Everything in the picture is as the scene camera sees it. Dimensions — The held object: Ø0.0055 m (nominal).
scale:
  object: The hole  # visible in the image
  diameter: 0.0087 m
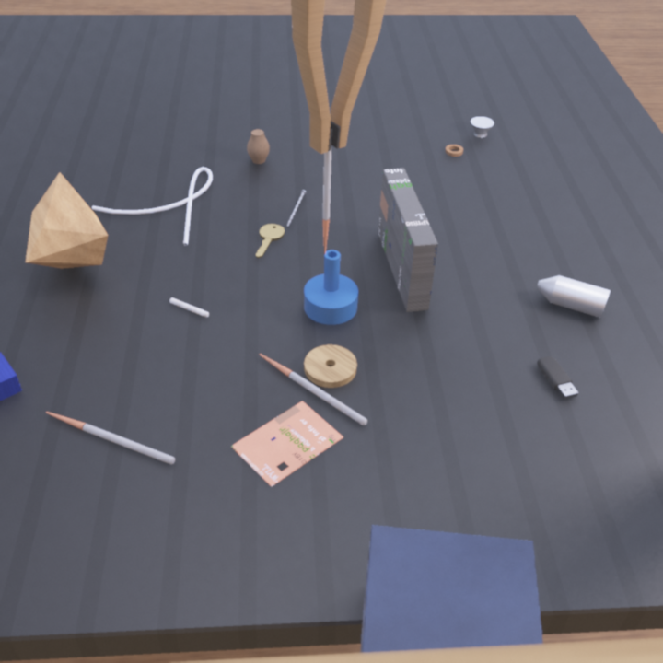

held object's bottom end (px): (324, 254)
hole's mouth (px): (332, 254)
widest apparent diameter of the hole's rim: 10 px
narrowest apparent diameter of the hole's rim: 6 px
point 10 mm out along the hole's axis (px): (332, 245)
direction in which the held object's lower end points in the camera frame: [-0.03, 0.75, 0.66]
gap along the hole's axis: 6.1 mm
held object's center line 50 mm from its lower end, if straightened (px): (326, 203)
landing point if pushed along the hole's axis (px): (324, 259)

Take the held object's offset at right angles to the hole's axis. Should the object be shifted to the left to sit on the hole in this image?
No

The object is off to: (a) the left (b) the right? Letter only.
a

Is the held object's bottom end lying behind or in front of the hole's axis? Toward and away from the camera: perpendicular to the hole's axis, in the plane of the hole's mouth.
in front
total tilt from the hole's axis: 1.4 degrees
